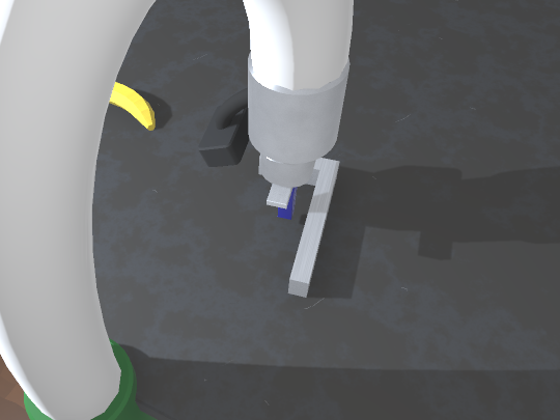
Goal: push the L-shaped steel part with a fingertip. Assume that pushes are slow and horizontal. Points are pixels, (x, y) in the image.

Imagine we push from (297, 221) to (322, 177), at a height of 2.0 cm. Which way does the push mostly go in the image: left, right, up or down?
up

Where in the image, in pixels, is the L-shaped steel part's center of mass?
(307, 205)

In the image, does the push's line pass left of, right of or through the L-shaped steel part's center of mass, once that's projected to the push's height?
Through it

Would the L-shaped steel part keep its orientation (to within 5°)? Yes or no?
Yes
